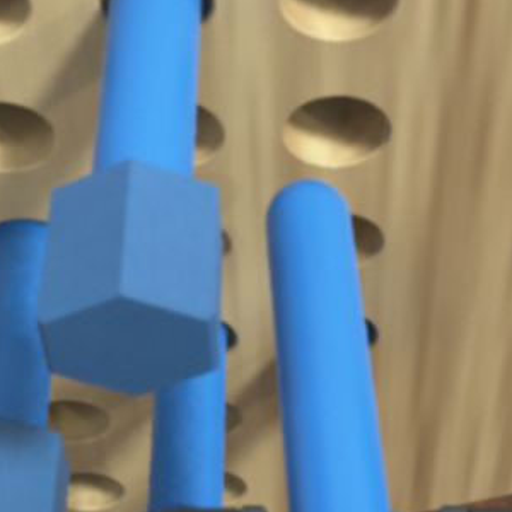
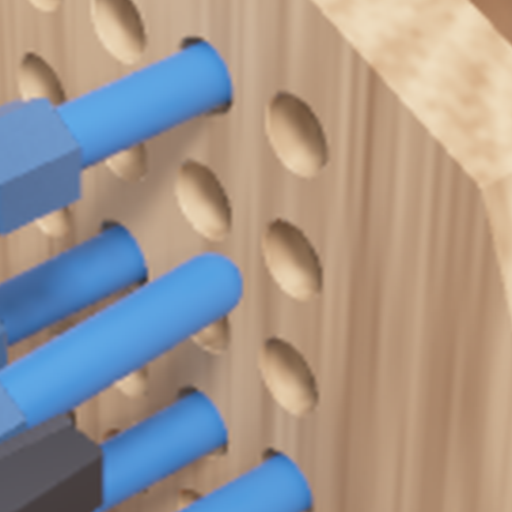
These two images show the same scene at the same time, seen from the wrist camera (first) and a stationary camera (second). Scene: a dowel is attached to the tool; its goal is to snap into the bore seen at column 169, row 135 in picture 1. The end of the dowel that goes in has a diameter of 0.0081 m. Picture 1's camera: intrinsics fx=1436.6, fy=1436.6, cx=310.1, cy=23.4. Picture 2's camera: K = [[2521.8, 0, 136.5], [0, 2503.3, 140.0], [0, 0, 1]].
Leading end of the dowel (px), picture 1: (304, 188)
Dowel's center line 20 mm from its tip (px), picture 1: (324, 372)
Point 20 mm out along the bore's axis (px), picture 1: (159, 307)
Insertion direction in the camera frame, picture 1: [-0.02, -0.71, 0.70]
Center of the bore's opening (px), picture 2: (203, 200)
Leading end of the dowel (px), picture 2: (233, 272)
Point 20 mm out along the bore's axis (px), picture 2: (77, 262)
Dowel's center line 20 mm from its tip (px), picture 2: (111, 345)
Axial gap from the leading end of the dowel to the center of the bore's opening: 6 mm
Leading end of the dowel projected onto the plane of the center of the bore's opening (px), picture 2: (273, 251)
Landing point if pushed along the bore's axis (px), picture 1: (302, 136)

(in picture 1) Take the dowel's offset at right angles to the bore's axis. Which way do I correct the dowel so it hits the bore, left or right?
left

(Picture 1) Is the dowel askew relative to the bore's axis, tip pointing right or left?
Left

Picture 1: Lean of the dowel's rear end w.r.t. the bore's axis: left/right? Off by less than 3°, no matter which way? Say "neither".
Right

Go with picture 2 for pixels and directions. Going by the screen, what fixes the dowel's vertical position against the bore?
Bring it higher

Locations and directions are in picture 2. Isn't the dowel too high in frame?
No
